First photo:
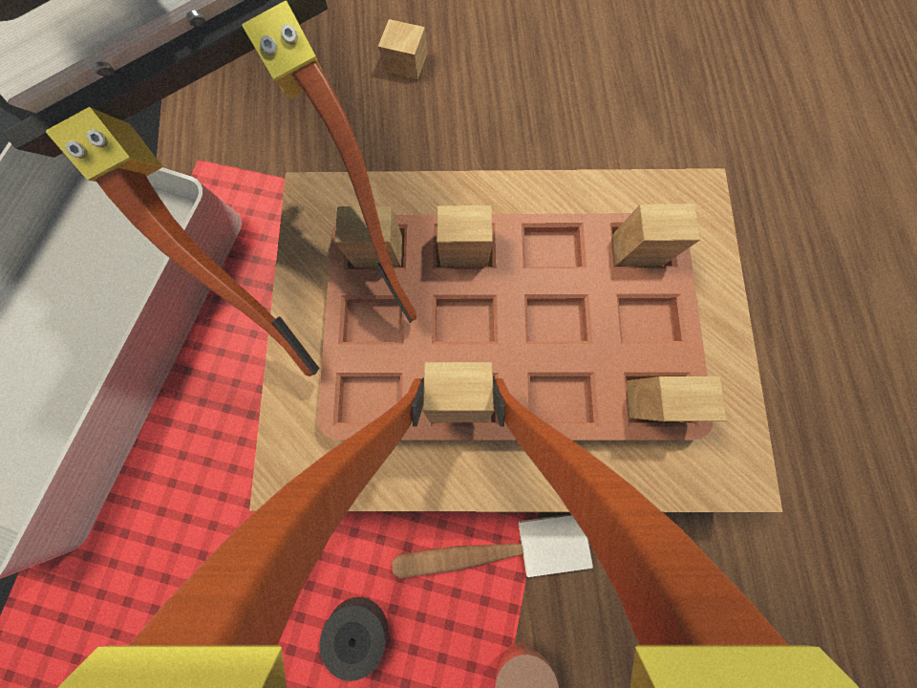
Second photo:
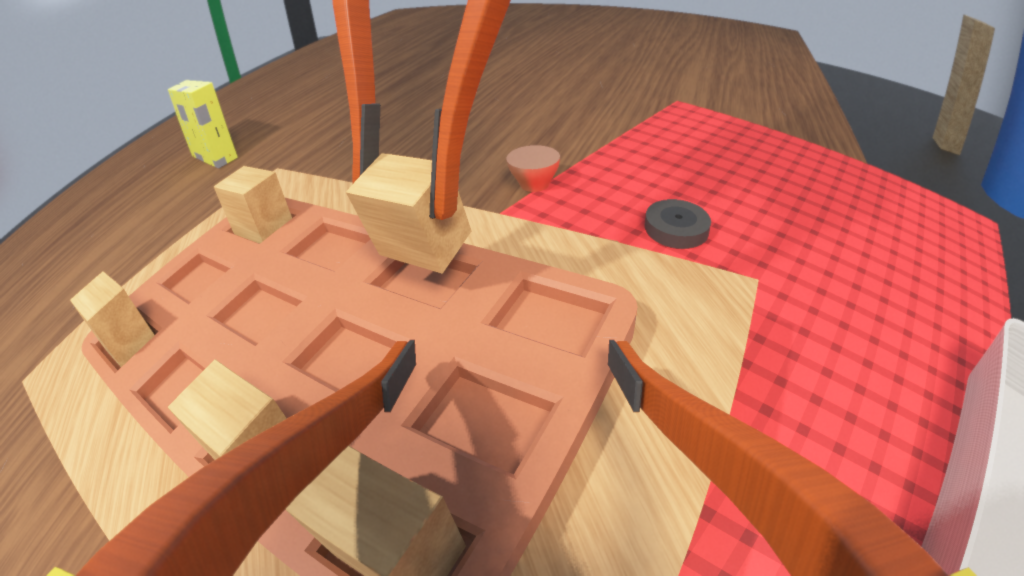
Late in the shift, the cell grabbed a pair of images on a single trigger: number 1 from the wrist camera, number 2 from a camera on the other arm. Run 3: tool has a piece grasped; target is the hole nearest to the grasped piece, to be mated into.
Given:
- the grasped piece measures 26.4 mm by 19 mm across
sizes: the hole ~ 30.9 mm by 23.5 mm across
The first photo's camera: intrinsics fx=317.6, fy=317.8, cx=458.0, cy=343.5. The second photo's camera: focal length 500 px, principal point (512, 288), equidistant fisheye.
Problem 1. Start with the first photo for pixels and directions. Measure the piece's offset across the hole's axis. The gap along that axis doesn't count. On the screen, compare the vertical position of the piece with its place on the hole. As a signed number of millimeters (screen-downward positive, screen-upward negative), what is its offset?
+1.1 mm

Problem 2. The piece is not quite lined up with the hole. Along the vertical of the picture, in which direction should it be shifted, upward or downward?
Upward

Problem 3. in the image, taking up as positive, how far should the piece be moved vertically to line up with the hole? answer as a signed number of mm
+1.1 mm

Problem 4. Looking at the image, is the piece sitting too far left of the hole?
Yes

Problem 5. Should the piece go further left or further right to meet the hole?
right

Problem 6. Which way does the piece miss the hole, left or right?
left

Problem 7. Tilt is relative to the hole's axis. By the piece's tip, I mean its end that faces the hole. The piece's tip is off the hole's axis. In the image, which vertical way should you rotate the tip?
Up

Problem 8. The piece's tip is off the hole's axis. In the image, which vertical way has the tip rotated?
Down
